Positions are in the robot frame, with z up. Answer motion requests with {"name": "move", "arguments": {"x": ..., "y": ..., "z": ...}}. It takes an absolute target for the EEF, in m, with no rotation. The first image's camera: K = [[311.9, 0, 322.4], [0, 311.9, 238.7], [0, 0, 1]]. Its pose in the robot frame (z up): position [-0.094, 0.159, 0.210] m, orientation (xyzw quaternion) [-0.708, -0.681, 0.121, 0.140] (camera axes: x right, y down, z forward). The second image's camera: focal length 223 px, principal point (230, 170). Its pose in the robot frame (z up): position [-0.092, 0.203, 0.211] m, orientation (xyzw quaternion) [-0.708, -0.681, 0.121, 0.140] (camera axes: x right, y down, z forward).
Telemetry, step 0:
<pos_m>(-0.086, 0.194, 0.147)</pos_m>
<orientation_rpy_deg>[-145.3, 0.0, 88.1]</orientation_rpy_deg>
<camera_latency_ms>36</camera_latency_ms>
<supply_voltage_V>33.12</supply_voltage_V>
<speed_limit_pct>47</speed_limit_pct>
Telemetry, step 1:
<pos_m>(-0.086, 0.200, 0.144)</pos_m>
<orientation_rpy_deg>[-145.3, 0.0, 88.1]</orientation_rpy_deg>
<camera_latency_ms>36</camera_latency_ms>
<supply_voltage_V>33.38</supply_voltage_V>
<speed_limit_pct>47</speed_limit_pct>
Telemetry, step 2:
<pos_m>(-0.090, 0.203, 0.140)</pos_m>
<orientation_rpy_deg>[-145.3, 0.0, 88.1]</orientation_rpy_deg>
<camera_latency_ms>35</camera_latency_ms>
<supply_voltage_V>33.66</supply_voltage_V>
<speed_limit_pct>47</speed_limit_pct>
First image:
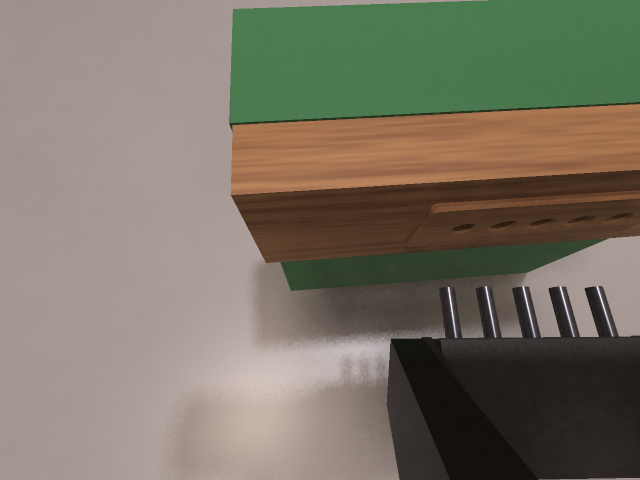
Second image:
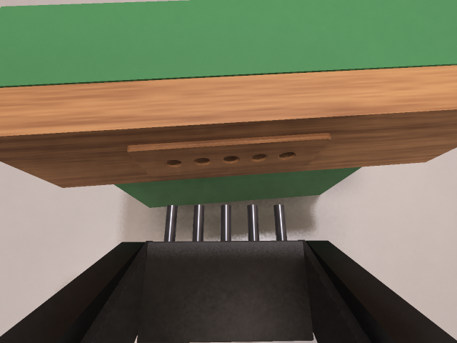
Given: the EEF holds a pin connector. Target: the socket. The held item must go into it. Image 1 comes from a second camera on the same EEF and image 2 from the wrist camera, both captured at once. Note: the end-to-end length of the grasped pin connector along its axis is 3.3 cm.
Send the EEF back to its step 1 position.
{"name": "move", "arguments": {"x": -0.086, "y": 0.200, "z": 0.144}}
